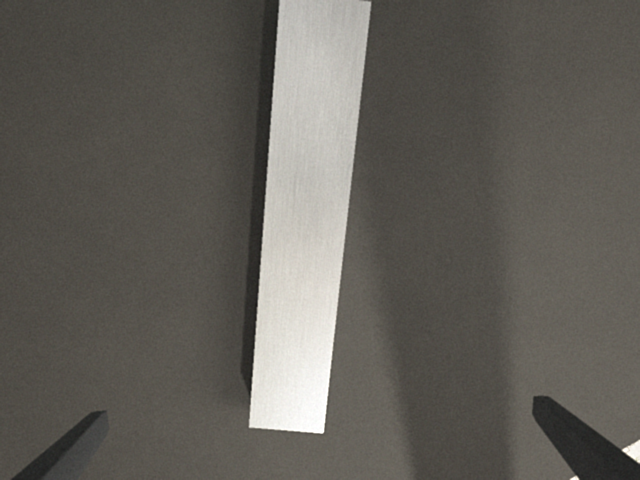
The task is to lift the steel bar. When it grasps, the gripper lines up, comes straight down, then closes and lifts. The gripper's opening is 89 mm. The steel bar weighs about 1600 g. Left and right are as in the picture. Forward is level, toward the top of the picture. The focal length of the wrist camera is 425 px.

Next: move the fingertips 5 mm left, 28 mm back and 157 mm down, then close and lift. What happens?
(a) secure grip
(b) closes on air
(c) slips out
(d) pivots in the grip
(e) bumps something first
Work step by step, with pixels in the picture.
Open fingertips: (230, 296) and (383, 291)
Their height above the table: 8 mm
Way in: clear.
The fingers overlap it by 12 mm from their tips.
Width at the pads: 44 mm
Once gripped, the pads press on it about 5° from head-on.
Weight: about 1600 g
Center of mass: (304, 232), 38 mm horizontally from the middle of where it's gripped
That's more twist than the pads can resist.
Answer: d
